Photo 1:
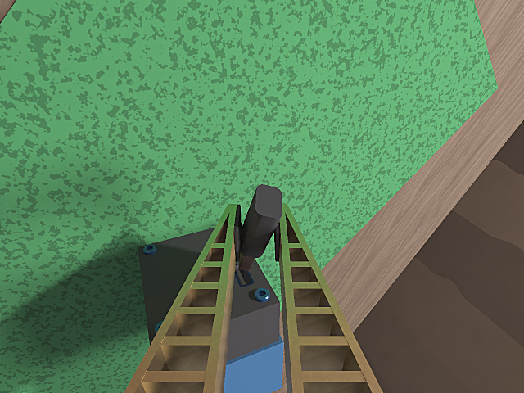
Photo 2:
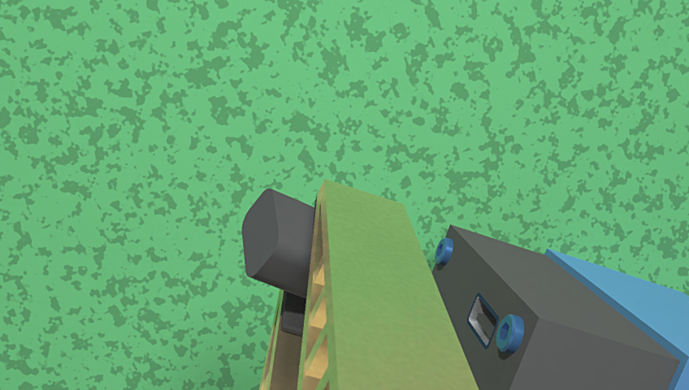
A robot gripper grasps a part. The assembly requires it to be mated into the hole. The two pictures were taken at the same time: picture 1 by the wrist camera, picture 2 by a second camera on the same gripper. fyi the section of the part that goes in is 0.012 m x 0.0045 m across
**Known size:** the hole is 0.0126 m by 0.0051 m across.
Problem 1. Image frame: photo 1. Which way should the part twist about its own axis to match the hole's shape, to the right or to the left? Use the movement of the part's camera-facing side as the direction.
right

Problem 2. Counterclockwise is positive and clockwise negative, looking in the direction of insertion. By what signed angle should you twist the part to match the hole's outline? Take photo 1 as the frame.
+23°

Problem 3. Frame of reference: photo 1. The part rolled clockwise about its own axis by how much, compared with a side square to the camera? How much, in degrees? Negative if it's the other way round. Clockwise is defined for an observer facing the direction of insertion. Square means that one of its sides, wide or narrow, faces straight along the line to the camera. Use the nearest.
-16

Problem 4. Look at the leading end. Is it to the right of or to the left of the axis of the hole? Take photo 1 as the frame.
right

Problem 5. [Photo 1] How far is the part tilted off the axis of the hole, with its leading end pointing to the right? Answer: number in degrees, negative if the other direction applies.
-15

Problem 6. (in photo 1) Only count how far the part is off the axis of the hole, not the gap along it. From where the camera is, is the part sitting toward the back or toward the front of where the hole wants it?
front

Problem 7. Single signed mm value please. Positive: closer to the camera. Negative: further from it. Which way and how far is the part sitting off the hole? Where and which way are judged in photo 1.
1

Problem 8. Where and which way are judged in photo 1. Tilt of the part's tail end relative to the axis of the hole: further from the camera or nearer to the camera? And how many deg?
nearer, 16°

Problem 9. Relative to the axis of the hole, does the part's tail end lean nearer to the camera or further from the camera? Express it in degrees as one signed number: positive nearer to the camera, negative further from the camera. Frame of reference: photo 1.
16
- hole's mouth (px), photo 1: (242, 274)
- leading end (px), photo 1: (244, 258)
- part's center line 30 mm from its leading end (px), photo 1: (263, 212)
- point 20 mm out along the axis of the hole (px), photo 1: (239, 239)
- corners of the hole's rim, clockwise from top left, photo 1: (232, 266), (242, 263), (252, 282), (241, 286)
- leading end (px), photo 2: (432, 301)
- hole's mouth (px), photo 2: (482, 319)
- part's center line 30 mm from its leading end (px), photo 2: (294, 245)
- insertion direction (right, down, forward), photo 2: [0.94, 0.30, 0.16]
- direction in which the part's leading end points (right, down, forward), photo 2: [0.79, 0.37, 0.50]
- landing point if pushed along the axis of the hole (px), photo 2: (486, 317)
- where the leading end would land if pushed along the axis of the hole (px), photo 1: (245, 276)

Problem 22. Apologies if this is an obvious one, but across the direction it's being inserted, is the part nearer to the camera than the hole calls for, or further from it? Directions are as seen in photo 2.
nearer
